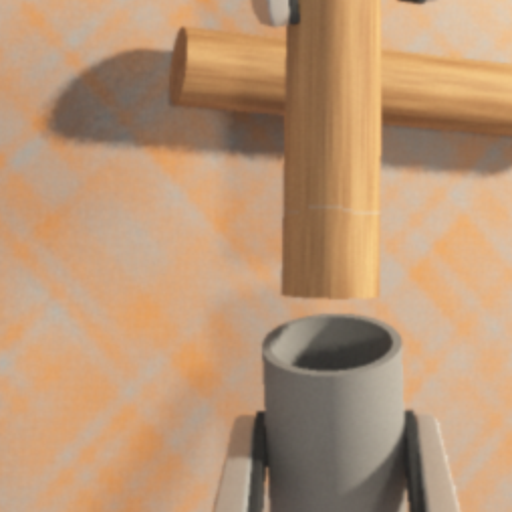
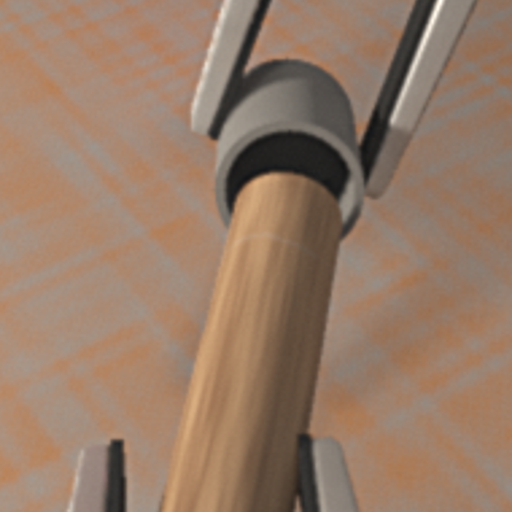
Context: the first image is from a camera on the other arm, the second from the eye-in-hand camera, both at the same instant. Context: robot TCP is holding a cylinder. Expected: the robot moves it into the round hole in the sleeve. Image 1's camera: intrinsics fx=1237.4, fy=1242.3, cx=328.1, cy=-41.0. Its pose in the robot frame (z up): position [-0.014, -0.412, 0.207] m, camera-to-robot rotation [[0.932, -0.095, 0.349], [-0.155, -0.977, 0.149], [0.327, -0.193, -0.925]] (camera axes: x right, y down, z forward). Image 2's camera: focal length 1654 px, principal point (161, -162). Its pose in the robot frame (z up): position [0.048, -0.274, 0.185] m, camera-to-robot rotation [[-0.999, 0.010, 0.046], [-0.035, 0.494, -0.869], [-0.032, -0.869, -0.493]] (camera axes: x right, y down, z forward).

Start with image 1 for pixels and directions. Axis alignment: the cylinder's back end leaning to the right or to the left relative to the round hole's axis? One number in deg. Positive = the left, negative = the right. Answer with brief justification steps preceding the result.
Tip at (330, 295)
30 mm back along its center line: (333, 76)
If it were straight, that would be at (322, 81)
The difference has a component of 10.6 px to the right
At about 7.22 px/mm, that's 10.6 / 7.22 = 1.5 mm
Its back end leans asin(1.5 / 30) = 3° that way, so its tip points to the left
Answer: -3
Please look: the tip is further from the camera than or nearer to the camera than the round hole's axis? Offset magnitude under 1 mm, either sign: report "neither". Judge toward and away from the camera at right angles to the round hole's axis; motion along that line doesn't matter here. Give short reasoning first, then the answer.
Image 1: tip at (330, 295), round hole at (331, 342)
Image 2: tip at (289, 215), round hole at (289, 191)
Let g be the gap along the axis, d the offset away from image 1's camera, and s the offset to the right in image 1
s ≈ 0.0 mm
In image 1 it looks 6.3 mm out along the axis: 0.91 g + 0.42 d = 6.3
In image 2 it looks 3.0 mm out along the axis: 0.4 g + 0.85 d - 0.35 s = 3.0
Solving: g = 6.8 mm, d = 0.3 mm
Answer: neither
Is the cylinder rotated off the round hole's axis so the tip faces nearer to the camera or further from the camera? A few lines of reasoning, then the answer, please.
If it were straight, the cylinder would be seen about 67° from end-on
It's seen about 86° from end-on
Its back end leans 86 - 67 = 19° further from the camera, so its tip points nearer to the camera
Answer: Nearer
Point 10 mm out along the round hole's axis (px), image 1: (329, 273)
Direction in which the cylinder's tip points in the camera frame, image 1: [-0.01, 0.98, -0.19]
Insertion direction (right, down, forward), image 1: [0.03, 0.99, 0.14]
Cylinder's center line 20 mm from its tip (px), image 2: (264, 331)
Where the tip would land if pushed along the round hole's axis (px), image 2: (288, 193)
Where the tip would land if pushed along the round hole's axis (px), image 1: (332, 341)
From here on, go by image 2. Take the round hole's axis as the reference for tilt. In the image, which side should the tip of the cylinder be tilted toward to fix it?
Left
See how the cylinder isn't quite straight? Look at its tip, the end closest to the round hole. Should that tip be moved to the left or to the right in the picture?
Left
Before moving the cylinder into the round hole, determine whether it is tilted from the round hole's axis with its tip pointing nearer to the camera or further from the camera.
Nearer
